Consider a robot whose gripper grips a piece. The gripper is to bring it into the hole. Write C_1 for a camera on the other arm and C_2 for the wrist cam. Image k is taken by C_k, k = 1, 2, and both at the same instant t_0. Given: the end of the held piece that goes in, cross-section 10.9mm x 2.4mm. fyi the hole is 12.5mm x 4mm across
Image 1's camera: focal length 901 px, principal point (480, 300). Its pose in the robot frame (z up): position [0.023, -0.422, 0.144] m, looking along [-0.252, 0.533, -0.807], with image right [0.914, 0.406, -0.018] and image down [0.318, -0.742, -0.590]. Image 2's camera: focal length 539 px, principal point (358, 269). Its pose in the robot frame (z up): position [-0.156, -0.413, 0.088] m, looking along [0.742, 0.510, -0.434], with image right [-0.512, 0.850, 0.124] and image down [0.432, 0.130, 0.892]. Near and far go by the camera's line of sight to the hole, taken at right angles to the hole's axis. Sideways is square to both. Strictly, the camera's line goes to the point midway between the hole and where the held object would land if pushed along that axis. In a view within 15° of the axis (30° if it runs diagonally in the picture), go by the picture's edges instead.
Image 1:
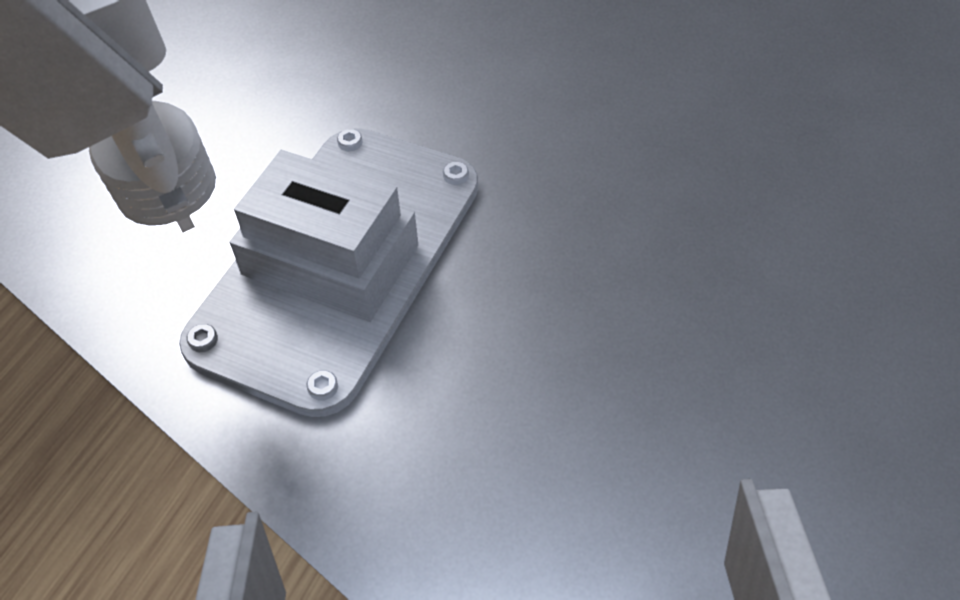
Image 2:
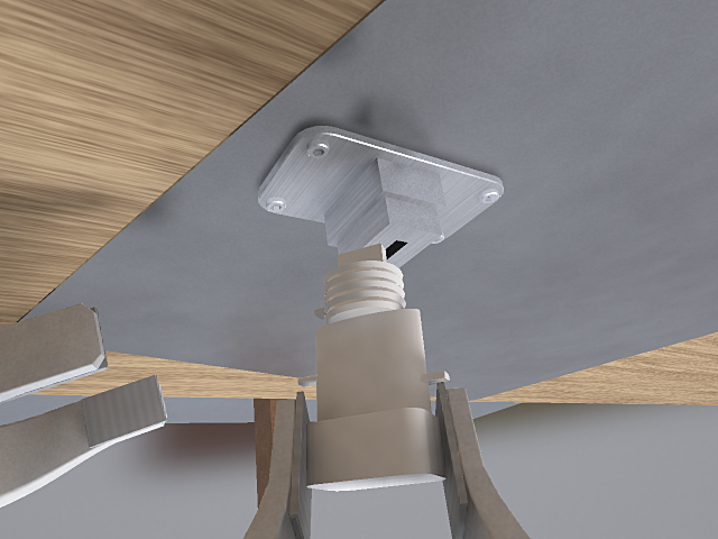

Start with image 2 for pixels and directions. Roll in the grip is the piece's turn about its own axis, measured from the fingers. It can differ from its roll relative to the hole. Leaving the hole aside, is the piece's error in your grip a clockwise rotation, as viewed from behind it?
No
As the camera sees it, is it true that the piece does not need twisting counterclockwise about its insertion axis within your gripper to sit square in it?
Yes
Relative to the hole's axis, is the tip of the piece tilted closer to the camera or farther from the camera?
farther
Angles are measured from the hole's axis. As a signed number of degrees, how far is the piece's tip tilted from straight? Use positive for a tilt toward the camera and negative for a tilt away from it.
-2°
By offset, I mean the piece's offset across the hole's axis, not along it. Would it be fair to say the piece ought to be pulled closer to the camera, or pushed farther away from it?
pushed
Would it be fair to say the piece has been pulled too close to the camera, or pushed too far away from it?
pulled
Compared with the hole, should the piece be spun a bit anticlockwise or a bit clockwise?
anticlockwise
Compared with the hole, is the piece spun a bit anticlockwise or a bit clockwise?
clockwise
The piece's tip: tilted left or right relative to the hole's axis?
right
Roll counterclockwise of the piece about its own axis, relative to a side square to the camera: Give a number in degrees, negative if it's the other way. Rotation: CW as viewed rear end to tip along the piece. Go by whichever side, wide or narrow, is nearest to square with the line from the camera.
22
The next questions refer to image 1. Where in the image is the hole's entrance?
(315, 197)
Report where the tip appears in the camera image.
(178, 209)
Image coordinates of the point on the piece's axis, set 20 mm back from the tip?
(135, 127)
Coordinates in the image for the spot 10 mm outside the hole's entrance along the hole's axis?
(306, 158)
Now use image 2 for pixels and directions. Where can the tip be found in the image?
(361, 251)
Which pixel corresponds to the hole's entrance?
(389, 252)
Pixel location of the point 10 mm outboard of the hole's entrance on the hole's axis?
(394, 285)
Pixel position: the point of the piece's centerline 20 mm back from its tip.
(366, 333)
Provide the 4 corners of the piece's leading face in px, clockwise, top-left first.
(338, 254), (380, 243), (384, 247), (342, 258)
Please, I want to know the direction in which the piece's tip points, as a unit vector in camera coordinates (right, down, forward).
[-0.06, -0.89, 0.46]
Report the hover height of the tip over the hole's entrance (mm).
10
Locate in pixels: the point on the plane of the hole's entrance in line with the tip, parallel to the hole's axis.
(355, 213)
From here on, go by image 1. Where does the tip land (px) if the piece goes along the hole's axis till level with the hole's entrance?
(194, 247)
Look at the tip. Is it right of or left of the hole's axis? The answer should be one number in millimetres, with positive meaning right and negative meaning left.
-23
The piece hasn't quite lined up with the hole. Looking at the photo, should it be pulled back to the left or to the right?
It should be pulled back to the right.
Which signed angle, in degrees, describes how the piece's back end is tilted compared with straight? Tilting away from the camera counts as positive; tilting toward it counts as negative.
-3°
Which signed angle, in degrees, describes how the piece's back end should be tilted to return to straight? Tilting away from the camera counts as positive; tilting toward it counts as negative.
+3°
